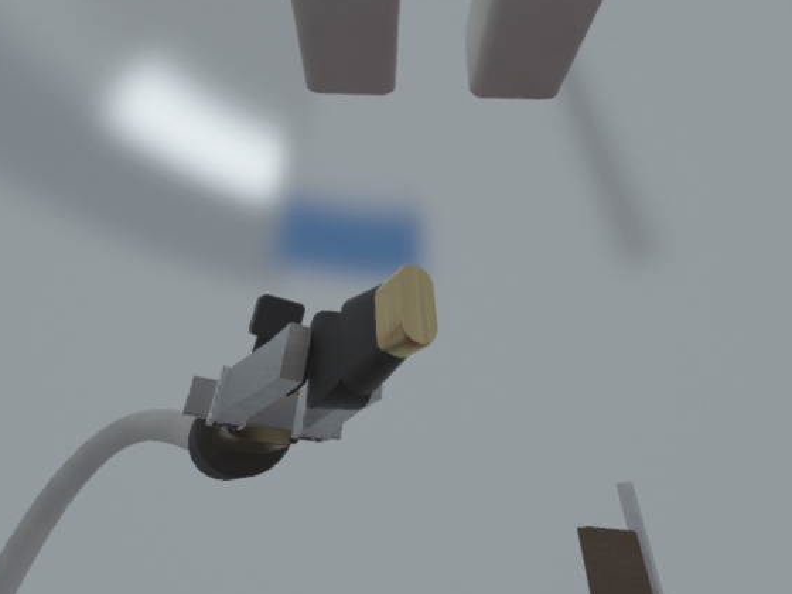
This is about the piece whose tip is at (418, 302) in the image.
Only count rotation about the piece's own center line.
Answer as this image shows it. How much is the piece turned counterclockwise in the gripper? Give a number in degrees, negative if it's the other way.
8
